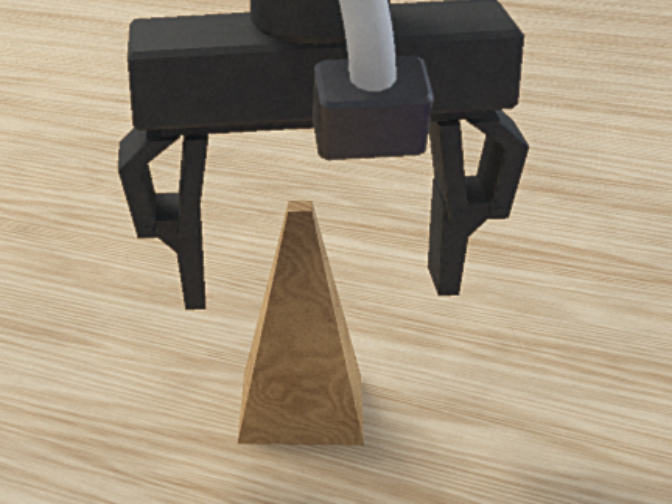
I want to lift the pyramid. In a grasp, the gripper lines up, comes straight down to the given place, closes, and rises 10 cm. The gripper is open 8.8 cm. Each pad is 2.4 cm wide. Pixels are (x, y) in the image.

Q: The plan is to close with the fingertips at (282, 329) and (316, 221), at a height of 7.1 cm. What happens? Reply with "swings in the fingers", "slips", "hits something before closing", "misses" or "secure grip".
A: secure grip
